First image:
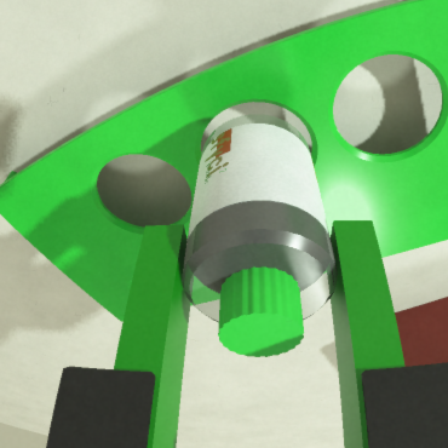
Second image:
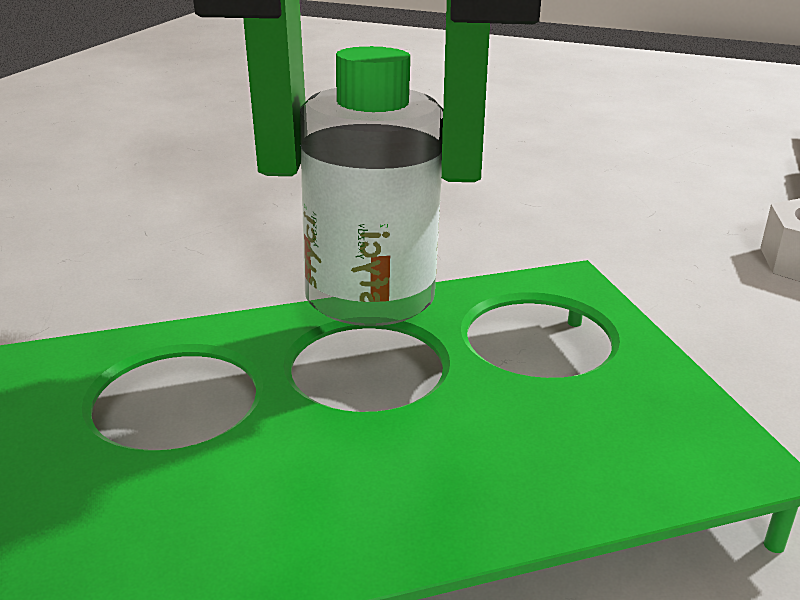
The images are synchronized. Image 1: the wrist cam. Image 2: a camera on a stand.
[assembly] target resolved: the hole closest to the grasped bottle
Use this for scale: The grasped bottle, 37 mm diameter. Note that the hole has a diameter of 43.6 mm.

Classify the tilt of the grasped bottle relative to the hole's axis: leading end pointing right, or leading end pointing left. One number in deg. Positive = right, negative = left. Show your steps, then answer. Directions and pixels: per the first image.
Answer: Leading end at (255, 160)
50 mm back along its center line: (259, 272)
If it were straight, that would be at (255, 277)
The difference has a component of 4.1 px right
At about 4.07 px/mm, that's 4.1 / 4.07 = 1.0 mm
Its tail end leans asin(1.0 / 50) = 1° that way, so its leading end points left
Answer: -1
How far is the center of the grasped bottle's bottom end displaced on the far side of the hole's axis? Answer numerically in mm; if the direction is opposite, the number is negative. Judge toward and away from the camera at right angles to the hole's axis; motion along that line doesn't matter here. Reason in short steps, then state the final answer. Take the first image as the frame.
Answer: The first image: leading end at (255, 160), hole at (256, 154)
The second image: leading end at (370, 296), hole at (367, 360)
Let g be the gap along the axis, d the offset away from the first image's camera, and s the offset to the right in the first image
s ≈ -0.2 mm
In the first image it looks 2.1 mm out along the axis: 0.56 g + 0.83 d = 2.1
In the second image it looks 18.1 mm out along the axis: 0.82 g - 0.56 d - 0.09 s = 18.1
Solving: g = 16.3 mm, d = -8.5 mm
Answer: -8.5
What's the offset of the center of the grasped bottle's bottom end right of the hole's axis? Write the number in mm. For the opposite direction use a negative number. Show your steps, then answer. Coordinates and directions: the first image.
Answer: Leading end at (255, 160), hole at (256, 154)
Gap along the axis ≈ 16.2 mm
Pushed straight in, it lands at (255, 135)
Its miss has a component of 0.5 px left
Scale that way ≈ 2.64 px/mm
Offset = 0.5 / 2.64 = 0.2 mm
Answer: -0.2
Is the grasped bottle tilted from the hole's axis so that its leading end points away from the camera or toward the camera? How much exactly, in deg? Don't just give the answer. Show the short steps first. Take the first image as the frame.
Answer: If it were straight, the grasped bottle would be seen about 35° from end-on
It's seen about 33° from end-on
Its tail end leans 35 - 33 = 2° toward the camera, so its leading end points away from the camera
Answer: Away, 2°
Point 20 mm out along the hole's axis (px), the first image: (256, 186)
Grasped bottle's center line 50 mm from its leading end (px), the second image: (372, 126)
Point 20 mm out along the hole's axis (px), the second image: (366, 300)
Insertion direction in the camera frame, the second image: [-0.01, 0.87, 0.50]
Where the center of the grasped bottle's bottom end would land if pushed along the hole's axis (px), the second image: (370, 344)
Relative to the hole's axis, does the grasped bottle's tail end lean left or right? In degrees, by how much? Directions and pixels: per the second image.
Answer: Right, 1°
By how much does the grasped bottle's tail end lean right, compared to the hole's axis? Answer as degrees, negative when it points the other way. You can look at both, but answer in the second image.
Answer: 1
